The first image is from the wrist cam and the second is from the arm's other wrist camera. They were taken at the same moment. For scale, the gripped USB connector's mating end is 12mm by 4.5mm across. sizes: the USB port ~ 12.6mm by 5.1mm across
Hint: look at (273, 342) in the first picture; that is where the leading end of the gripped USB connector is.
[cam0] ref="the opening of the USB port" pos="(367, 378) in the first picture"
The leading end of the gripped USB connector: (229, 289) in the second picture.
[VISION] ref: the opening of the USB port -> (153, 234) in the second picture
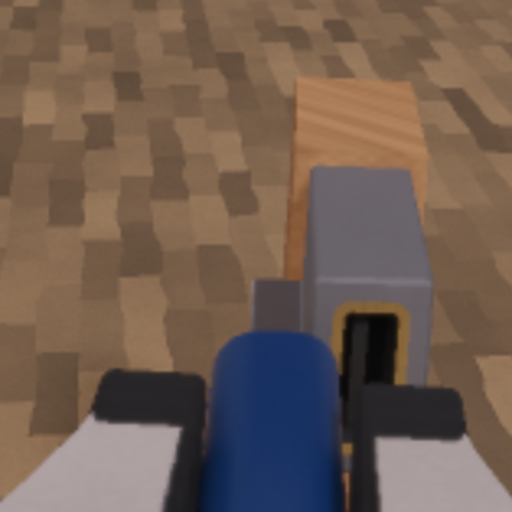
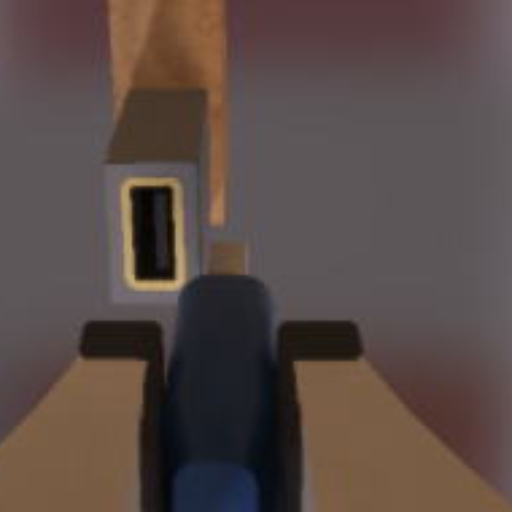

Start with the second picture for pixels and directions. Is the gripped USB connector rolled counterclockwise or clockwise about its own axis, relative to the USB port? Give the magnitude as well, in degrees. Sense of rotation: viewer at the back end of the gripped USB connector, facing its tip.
1° clockwise
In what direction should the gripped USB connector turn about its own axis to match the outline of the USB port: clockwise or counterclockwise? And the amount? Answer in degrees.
1° counterclockwise
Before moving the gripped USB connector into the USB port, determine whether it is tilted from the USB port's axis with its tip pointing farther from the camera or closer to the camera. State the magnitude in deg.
1° farther
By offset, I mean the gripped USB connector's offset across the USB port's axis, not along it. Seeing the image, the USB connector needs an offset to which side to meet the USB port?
The left
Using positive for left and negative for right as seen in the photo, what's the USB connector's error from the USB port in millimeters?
-9.6 mm
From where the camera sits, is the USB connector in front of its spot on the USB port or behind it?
behind
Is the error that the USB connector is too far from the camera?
Yes
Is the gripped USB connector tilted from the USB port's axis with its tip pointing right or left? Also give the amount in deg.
0°
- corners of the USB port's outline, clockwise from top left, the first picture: (344, 311), (399, 313), (389, 444), (334, 443)
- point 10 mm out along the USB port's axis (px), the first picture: (373, 440)
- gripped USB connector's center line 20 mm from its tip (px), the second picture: (223, 376)
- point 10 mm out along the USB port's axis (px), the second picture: (146, 272)
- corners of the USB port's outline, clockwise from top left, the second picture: (129, 185), (173, 185), (176, 281), (134, 281)
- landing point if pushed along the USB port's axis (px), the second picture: (230, 274)
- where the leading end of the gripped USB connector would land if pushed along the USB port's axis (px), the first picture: (274, 320)
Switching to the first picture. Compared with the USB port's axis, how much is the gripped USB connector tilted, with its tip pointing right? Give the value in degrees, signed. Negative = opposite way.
0
